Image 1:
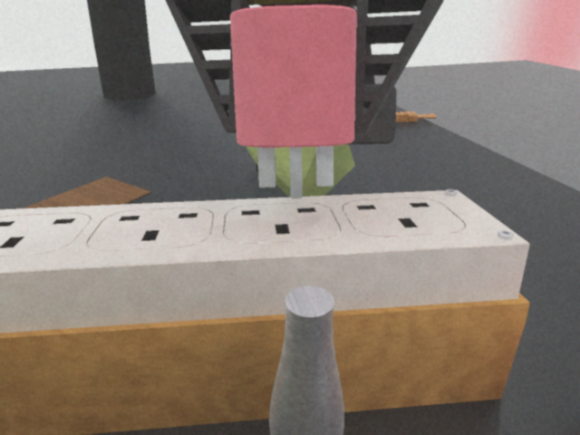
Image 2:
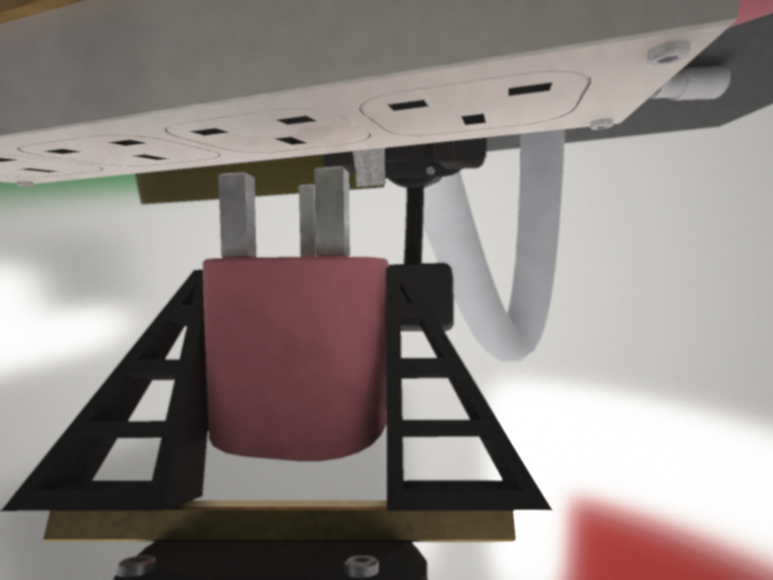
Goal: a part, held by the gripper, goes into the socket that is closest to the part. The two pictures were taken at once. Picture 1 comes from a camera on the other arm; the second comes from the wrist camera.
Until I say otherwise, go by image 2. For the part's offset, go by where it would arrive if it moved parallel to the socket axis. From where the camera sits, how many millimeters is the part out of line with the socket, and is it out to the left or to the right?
5 mm, to the right
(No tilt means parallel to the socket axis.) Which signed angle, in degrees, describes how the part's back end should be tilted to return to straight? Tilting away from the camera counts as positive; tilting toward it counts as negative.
+5°
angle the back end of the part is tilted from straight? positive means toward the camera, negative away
+5°
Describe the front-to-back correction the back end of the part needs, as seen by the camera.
Leaning away from the camera
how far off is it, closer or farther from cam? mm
closer, 3 mm
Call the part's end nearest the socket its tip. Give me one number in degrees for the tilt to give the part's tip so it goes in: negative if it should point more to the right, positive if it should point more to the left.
+3°
